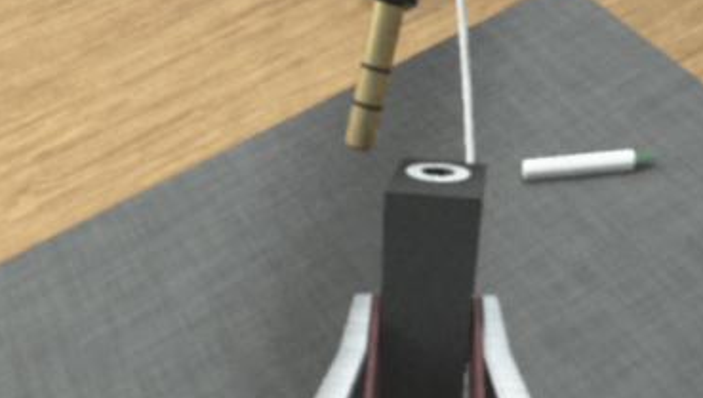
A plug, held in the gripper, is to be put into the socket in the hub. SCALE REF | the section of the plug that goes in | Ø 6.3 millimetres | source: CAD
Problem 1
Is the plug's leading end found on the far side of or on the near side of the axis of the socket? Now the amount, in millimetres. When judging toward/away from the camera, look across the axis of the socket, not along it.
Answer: Far side, 14.3 mm
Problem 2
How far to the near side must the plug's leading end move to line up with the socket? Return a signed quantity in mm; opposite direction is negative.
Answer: 14.3
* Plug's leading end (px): (358, 148)
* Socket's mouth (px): (438, 172)
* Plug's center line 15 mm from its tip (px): (373, 77)
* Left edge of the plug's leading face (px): (348, 146)
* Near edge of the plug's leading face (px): (358, 150)
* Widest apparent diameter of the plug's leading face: 21 px
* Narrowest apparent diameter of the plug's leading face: 5 px
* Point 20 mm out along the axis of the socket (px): (444, 65)
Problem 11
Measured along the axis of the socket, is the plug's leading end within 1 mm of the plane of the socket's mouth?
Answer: Yes
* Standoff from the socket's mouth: 0.6 mm
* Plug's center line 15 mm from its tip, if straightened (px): (359, 75)
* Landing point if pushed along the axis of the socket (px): (358, 151)
